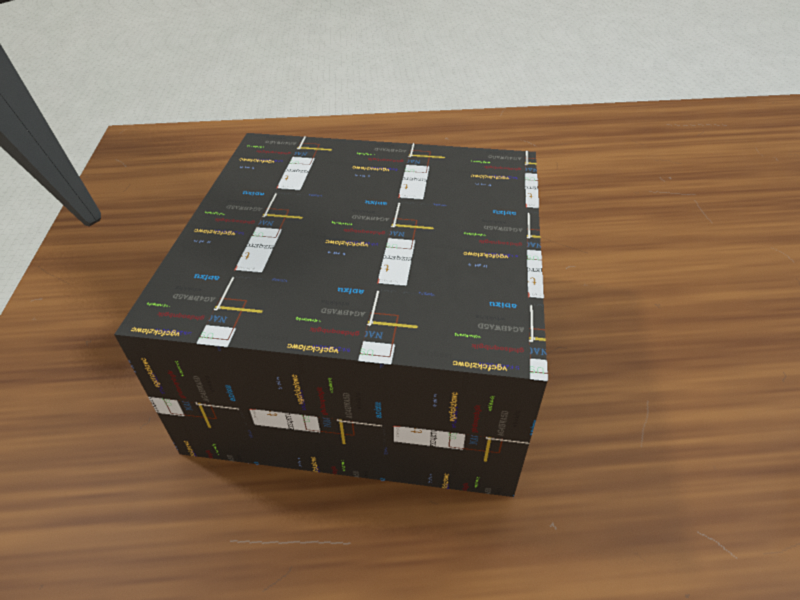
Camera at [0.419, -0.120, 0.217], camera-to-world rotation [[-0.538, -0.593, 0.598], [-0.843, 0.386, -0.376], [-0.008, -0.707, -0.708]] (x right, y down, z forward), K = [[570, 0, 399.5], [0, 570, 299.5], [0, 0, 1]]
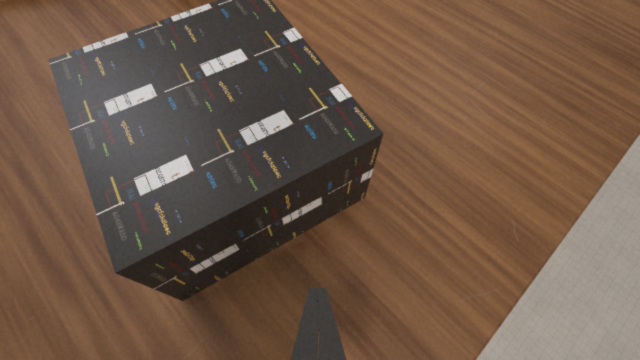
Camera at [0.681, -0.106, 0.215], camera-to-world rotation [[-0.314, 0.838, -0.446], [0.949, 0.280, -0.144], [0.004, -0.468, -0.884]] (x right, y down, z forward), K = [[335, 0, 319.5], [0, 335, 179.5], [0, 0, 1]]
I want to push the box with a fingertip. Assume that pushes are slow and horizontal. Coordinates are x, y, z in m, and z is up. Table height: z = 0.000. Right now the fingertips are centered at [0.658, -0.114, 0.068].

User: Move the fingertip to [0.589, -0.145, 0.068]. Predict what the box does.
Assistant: It slides, and turns counterclockwise by about 10° (seen from above).

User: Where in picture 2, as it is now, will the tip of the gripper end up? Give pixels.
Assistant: [303, 143]

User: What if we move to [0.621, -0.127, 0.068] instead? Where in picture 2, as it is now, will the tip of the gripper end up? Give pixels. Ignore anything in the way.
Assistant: [316, 206]
